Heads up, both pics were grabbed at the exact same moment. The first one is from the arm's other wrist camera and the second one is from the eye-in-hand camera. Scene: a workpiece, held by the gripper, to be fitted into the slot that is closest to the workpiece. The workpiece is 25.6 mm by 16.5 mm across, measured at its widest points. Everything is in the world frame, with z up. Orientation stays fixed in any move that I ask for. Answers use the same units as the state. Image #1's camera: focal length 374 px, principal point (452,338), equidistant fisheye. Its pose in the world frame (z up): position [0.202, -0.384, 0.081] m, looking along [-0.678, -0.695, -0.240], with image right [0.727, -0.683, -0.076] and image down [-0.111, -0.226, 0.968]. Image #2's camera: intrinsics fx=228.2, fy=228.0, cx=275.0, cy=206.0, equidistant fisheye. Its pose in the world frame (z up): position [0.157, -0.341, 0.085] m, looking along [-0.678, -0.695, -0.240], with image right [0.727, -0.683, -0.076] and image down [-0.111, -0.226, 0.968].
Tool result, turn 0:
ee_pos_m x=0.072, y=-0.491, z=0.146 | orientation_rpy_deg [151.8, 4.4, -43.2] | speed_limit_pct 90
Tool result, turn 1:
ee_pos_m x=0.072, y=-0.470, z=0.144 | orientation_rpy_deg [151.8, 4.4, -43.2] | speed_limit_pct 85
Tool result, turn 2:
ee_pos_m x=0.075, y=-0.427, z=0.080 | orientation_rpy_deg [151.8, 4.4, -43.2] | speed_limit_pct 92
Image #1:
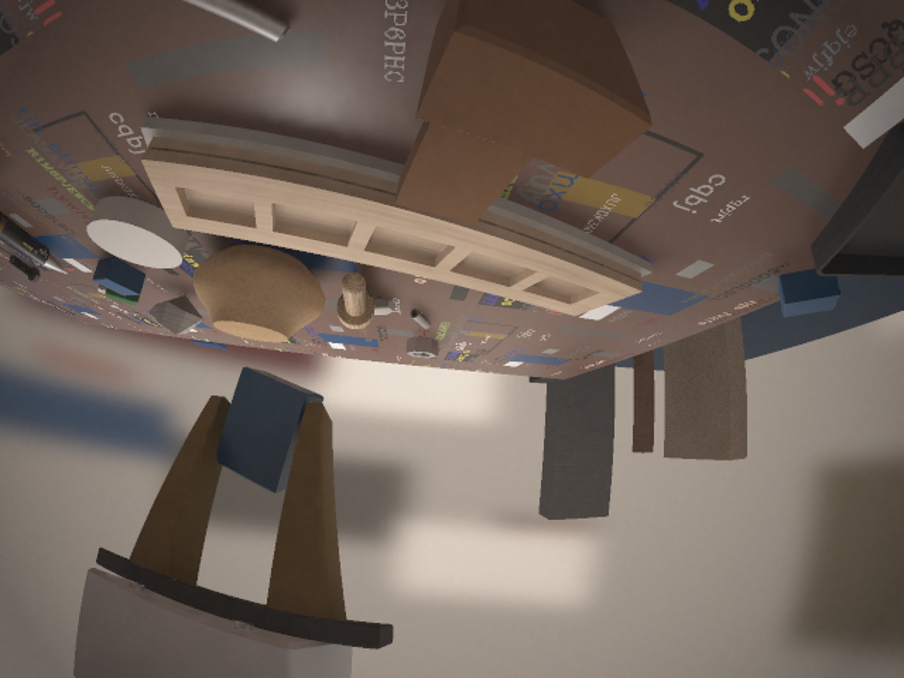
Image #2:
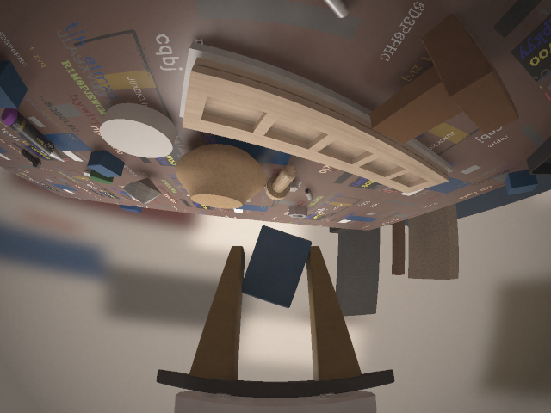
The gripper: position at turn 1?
x=0.072, y=-0.470, z=0.144
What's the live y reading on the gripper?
-0.427
